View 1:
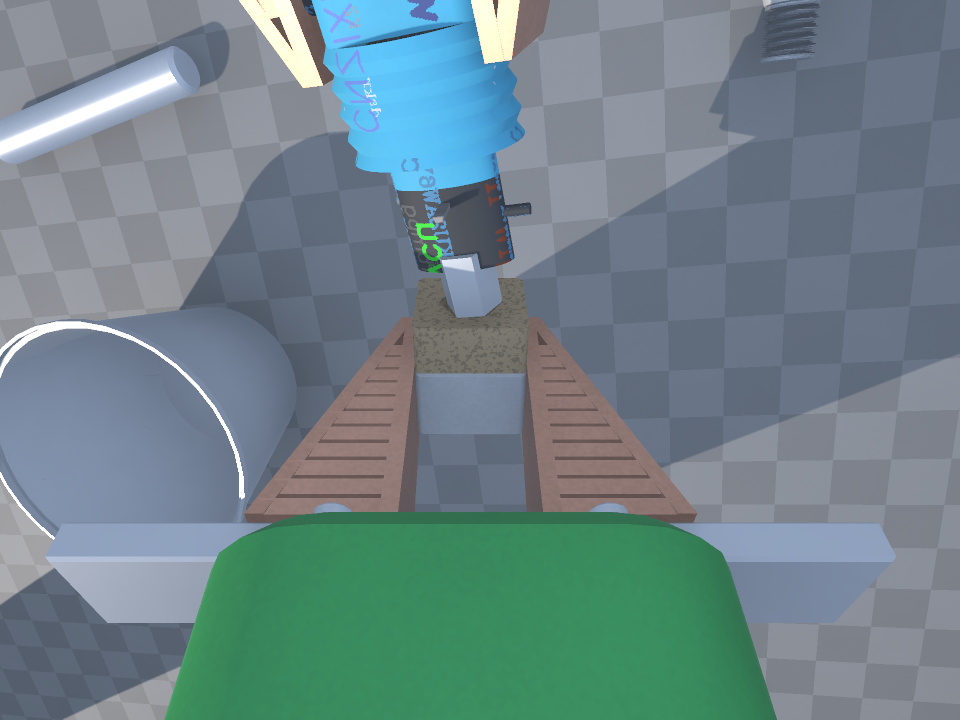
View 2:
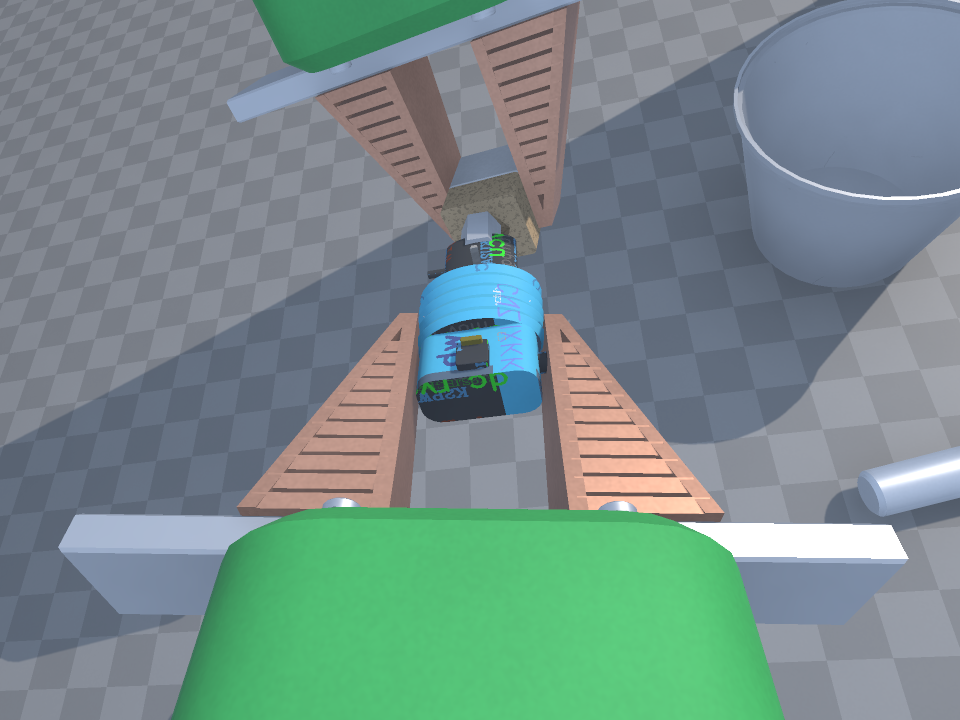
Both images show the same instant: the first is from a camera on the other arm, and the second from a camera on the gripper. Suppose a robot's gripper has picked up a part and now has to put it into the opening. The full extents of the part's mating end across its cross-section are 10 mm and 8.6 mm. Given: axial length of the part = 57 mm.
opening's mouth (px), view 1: (470,301)
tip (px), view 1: (475,304)
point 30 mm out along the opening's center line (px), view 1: (470,131)
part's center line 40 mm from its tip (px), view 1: (418,62)
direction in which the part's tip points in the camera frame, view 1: [0.20, 0.78, 0.59]
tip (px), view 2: (481,227)
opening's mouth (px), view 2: (488,232)
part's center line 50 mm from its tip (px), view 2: (479,370)
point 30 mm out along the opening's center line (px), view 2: (465,317)
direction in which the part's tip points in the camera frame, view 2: [0.02, -0.71, 0.71]
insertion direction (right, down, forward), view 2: [0.19, -0.76, 0.62]
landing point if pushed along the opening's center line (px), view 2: (481,224)
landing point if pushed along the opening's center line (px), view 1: (475,309)
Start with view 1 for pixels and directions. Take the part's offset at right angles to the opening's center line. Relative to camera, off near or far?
Near
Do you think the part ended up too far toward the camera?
Yes
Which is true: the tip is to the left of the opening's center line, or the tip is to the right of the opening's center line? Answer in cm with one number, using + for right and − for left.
0.08
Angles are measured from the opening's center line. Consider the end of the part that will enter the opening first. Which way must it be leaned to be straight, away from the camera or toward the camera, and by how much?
Toward the camera, 2°
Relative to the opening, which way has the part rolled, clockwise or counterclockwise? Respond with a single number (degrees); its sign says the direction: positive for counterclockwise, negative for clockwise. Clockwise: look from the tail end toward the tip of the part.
-11
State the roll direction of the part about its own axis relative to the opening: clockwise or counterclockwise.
clockwise
